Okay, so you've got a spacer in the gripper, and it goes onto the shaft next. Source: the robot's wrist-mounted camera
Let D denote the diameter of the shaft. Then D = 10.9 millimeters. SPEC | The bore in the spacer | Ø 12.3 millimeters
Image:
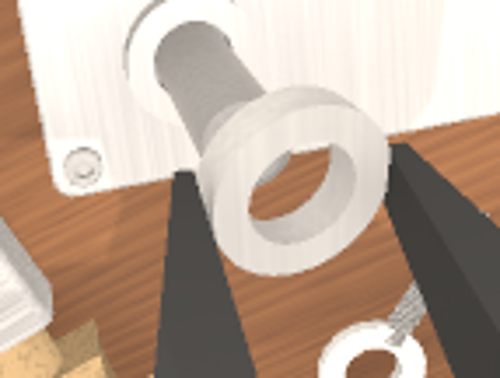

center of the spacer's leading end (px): (279,171)
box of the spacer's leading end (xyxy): [192, 84, 363, 250]
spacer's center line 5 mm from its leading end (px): (300,192)
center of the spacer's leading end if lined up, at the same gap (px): (264,173)
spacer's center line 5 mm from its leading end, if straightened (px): (289,187)
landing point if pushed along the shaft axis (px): (262,147)
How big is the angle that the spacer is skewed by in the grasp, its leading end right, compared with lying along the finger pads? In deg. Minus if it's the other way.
-14.0
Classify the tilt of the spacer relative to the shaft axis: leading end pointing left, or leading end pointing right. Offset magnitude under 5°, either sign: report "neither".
left
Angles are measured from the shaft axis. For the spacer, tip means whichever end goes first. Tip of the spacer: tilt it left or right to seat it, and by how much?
Right by 15.3°
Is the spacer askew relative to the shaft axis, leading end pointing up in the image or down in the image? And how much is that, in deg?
up, 7.8°
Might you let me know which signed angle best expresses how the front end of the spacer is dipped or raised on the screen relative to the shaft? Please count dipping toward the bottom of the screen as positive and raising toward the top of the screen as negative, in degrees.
-7.8°
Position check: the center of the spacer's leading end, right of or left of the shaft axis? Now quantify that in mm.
right, 2 mm
